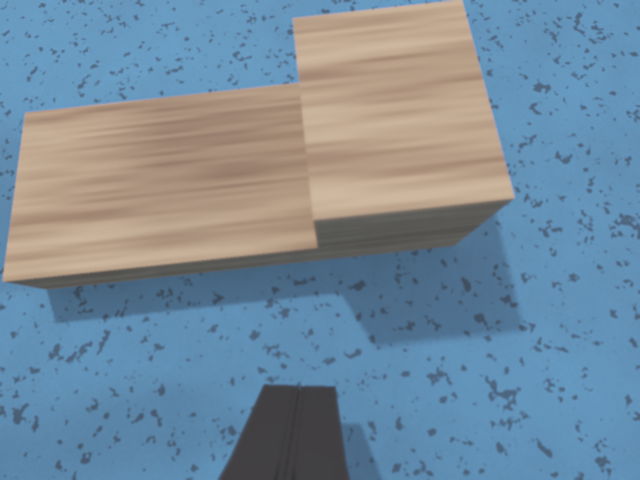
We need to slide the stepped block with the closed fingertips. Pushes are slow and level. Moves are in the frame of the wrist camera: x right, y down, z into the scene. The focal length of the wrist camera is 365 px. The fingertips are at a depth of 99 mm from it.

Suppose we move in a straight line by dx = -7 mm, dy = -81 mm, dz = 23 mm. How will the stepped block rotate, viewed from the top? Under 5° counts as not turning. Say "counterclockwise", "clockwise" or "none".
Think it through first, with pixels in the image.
The push goes from (299, 412) to (281, 137).
In the image, it goes mostly up.
The center of mass is at (282, 164).
The push's line passes through the center of mass.
Pushing up, through the center of mass, slides it with almost no turn.
Answer: none

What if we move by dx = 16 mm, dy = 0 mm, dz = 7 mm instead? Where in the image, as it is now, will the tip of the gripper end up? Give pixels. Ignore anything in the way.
(354, 402)

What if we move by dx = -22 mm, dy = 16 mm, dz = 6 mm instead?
(225, 459)
